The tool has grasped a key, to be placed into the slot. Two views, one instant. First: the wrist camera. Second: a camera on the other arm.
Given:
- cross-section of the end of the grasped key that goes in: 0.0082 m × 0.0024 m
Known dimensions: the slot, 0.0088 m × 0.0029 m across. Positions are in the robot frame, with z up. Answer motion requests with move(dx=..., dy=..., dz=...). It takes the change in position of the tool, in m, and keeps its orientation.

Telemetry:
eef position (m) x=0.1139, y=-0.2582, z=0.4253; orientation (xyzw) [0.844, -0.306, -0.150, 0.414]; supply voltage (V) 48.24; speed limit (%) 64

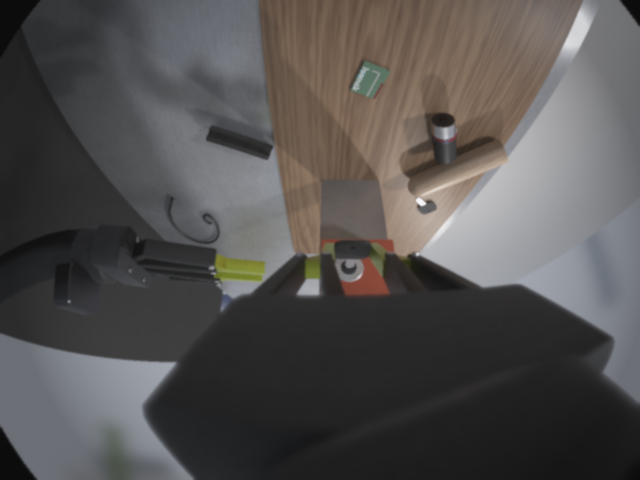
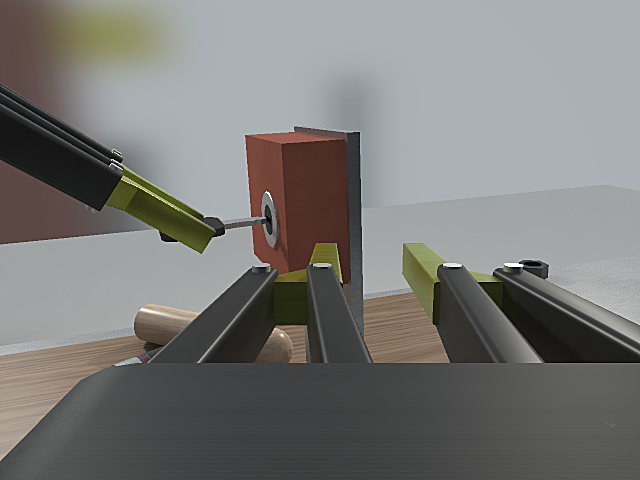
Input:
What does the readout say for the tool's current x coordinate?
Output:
0.1139 m
